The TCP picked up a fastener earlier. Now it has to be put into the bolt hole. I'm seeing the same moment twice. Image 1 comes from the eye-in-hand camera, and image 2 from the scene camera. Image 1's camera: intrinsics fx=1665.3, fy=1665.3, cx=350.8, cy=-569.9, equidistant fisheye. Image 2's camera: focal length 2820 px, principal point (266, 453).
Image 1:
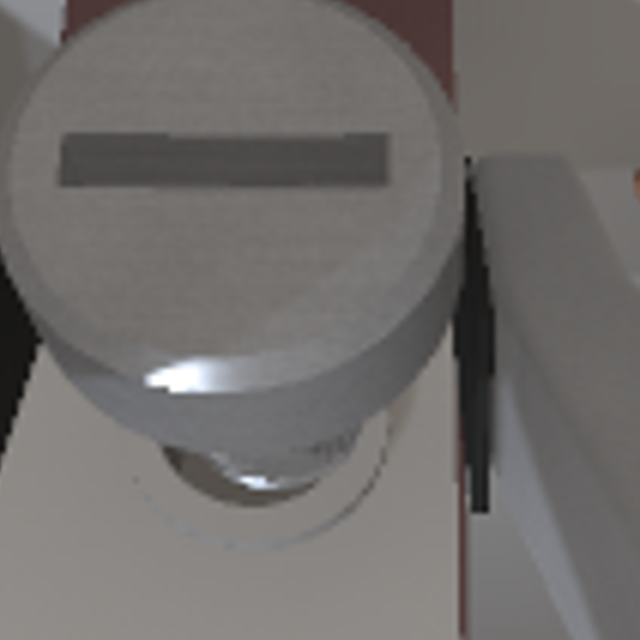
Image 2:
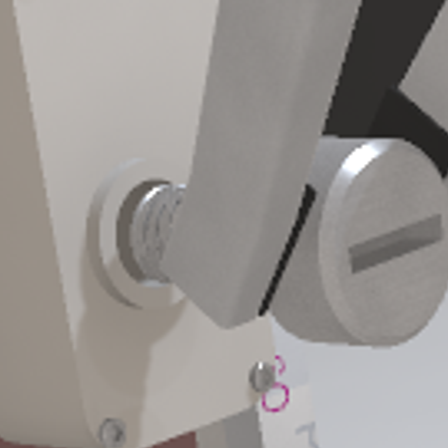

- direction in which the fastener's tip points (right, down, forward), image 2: [-0.73, -0.08, 0.68]
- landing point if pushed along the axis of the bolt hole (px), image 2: (145, 233)
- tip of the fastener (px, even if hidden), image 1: (276, 409)
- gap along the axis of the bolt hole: 5.5 mm
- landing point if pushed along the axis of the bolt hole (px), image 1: (278, 423)
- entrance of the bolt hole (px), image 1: (252, 417)
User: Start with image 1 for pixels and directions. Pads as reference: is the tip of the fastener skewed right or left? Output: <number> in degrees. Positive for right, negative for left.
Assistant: 1.9
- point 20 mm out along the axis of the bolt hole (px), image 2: (227, 235)
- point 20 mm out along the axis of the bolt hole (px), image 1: (242, 358)
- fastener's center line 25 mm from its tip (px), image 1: (257, 324)
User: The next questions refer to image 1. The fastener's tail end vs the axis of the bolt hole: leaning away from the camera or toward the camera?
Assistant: away
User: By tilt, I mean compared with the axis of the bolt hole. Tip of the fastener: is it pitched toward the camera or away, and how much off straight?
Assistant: Toward, 1.6°
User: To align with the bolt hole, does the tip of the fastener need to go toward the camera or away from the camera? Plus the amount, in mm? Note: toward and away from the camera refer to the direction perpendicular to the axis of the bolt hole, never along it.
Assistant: 1.1 mm away
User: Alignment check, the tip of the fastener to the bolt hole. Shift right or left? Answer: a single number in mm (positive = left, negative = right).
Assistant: 2.7
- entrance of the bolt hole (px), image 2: (156, 233)
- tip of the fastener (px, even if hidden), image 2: (164, 233)
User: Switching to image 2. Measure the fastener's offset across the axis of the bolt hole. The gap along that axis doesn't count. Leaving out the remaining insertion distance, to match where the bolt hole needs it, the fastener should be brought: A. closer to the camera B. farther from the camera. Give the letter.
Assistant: B
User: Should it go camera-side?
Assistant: No.
